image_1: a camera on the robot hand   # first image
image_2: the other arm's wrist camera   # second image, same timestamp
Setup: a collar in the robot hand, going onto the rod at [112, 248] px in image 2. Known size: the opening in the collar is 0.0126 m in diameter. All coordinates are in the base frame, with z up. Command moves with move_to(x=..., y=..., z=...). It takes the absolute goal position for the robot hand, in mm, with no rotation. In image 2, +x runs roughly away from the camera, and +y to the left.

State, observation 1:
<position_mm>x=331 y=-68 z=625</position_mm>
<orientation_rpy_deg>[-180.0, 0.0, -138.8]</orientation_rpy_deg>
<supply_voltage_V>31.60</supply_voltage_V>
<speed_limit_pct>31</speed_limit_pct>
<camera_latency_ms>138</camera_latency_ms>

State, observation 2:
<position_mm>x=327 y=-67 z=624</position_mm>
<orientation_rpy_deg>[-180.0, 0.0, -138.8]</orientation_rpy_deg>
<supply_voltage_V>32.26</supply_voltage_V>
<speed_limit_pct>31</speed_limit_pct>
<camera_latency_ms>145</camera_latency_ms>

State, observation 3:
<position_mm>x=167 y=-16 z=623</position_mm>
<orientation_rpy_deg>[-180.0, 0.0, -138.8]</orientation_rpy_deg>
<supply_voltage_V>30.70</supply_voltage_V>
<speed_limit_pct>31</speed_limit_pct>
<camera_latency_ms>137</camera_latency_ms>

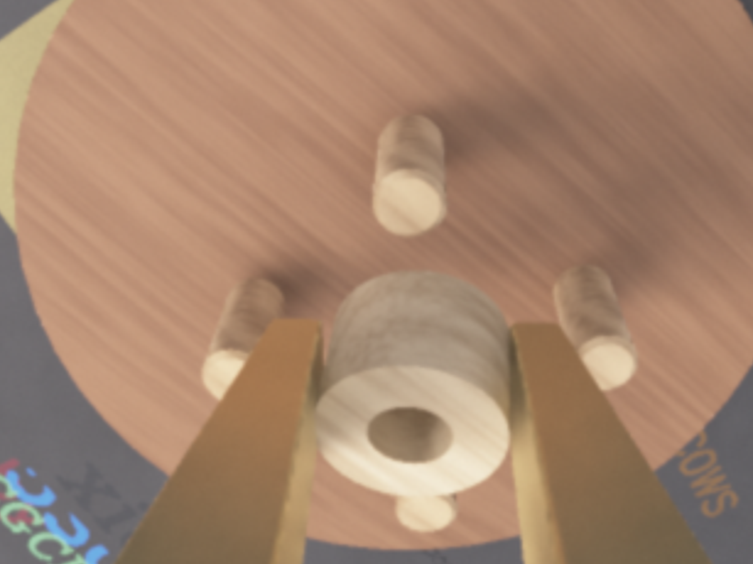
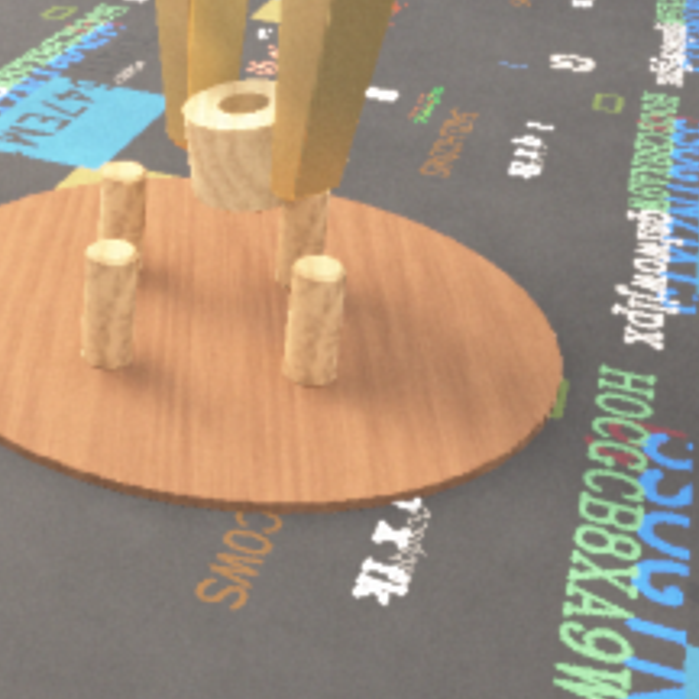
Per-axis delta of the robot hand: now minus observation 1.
x=-164 y=52 z=-2
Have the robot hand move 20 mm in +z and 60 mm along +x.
move_to(x=227, y=-16, z=643)
